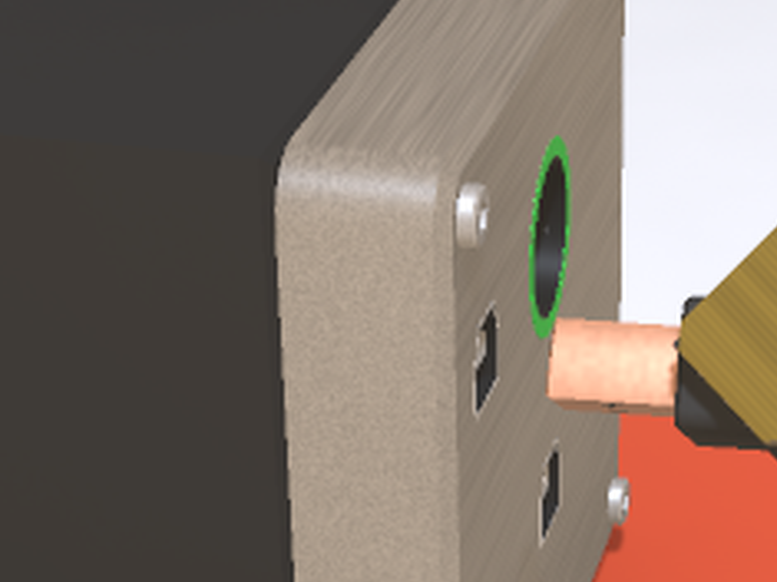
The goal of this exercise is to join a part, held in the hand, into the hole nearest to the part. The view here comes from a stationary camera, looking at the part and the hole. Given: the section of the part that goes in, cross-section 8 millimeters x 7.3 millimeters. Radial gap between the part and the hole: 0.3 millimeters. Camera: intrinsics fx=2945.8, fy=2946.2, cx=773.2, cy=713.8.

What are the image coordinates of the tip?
(557, 363)
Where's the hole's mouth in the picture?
(486, 356)
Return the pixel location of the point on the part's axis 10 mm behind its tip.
(666, 370)
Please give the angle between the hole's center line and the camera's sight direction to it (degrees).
78°
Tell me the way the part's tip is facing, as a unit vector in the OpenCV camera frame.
[-0.99, -0.08, 0.12]
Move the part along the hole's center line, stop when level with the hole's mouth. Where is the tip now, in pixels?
(478, 355)
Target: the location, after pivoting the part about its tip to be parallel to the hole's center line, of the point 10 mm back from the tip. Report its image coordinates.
(666, 374)
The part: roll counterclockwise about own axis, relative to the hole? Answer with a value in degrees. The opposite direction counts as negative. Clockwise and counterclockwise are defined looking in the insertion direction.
-34
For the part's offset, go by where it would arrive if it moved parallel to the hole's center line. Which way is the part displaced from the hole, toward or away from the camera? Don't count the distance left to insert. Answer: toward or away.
toward
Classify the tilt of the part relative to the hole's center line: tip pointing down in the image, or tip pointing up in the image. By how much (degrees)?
Down, 2°
